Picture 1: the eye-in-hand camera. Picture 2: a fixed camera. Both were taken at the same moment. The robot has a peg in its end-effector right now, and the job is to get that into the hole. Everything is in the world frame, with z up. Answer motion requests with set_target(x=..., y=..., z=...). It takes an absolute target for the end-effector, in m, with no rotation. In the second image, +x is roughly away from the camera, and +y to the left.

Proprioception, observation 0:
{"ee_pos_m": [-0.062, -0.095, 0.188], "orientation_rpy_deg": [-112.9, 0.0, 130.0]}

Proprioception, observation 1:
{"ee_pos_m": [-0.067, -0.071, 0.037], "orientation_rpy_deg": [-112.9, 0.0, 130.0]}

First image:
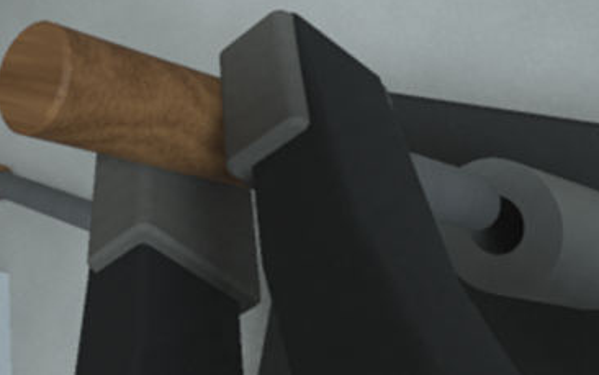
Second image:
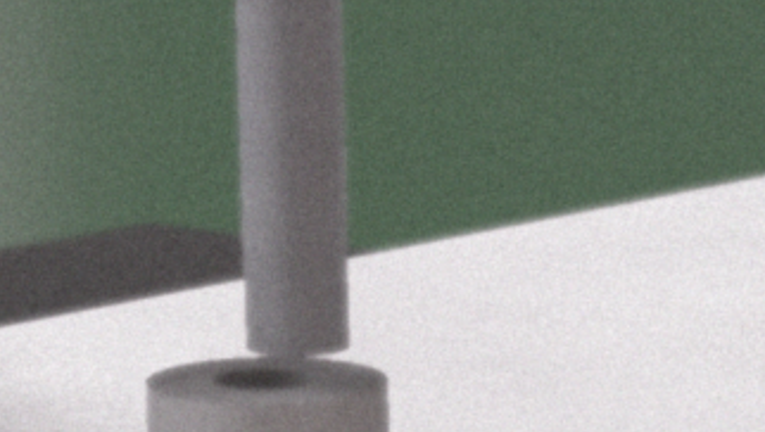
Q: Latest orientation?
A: [-112.9, 0.0, 130.0]
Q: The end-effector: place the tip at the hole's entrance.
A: set_target(x=-0.065, y=-0.069, z=0.034)
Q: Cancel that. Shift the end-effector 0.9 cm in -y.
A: set_target(x=-0.067, y=-0.080, z=0.037)
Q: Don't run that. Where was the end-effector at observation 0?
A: [-0.062, -0.095, 0.188]
